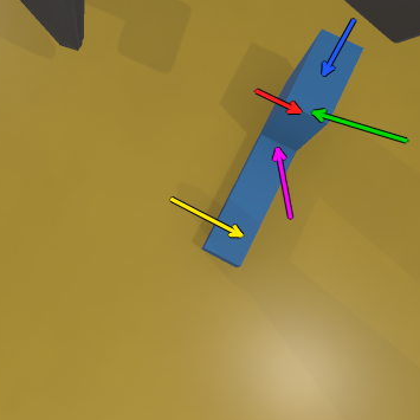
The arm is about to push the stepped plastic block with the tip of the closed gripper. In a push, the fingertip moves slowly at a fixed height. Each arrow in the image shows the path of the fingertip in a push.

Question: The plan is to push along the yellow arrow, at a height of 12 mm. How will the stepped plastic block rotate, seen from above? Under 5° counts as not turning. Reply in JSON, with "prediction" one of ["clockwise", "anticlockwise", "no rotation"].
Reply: {"prediction": "anticlockwise"}
